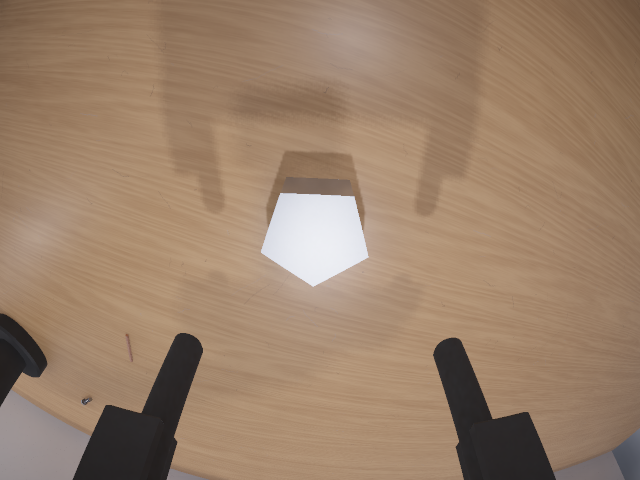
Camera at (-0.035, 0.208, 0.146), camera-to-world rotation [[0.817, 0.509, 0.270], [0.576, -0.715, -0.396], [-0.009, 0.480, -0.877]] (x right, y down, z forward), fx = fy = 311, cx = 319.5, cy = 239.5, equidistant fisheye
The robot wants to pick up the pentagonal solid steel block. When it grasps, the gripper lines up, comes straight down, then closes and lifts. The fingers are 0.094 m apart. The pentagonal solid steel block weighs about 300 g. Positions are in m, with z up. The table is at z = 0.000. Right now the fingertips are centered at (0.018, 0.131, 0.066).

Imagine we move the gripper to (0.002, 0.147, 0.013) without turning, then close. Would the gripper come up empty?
No

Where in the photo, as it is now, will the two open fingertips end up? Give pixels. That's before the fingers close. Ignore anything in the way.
(217, 236) and (406, 239)
